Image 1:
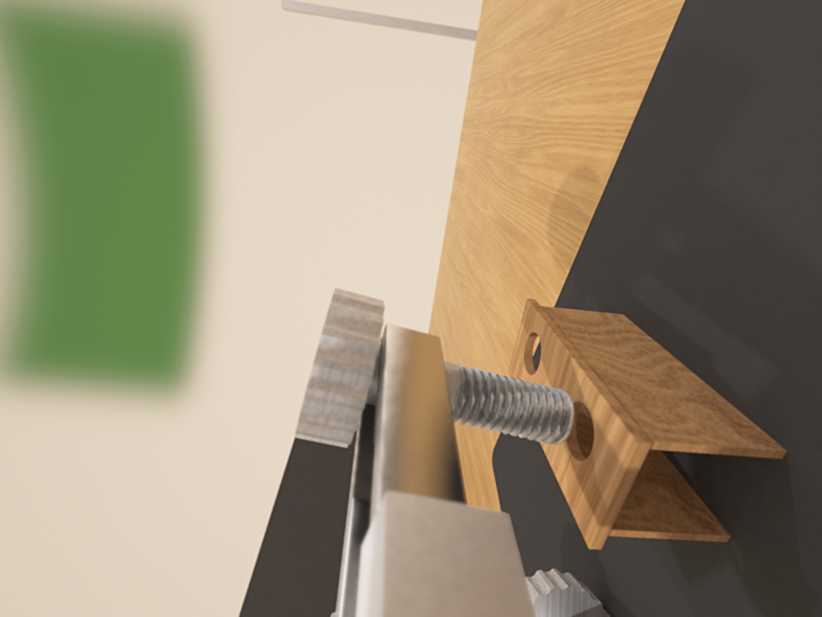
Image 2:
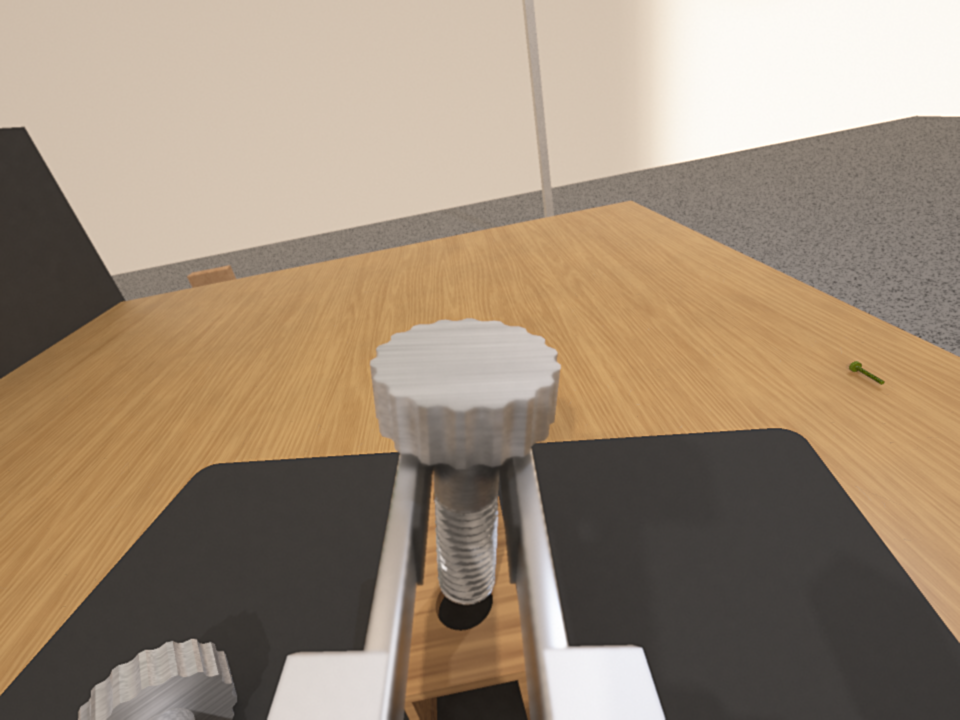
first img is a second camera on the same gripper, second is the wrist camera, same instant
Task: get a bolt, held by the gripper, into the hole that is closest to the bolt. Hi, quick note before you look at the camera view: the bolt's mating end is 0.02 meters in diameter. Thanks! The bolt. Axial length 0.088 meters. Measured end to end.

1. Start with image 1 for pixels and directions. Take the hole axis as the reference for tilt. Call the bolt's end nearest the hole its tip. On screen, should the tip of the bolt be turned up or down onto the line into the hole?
up
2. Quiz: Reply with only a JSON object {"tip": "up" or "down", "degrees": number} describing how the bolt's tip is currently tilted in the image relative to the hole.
{"tip": "down", "degrees": 8}
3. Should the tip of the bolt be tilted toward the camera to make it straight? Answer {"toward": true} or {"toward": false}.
{"toward": true}
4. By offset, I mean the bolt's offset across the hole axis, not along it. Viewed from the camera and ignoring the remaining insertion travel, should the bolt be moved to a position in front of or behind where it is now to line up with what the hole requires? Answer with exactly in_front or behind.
in_front
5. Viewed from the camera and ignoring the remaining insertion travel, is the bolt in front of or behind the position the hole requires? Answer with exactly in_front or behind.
behind
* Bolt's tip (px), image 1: (559, 417)
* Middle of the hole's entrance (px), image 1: (578, 430)
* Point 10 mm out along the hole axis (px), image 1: (551, 428)
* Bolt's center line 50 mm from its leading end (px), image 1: (427, 386)
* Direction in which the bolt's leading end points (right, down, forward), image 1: [0.95, 0.26, 0.17]
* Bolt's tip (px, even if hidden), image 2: (466, 579)
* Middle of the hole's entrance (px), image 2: (464, 601)
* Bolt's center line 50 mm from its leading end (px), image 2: (466, 469)
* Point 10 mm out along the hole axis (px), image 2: (458, 583)
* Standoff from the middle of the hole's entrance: 6.5 mm
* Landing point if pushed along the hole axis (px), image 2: (470, 591)
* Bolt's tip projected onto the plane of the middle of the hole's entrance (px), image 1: (576, 418)
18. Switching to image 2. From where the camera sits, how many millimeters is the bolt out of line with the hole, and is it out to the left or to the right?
2.9 mm, to the right
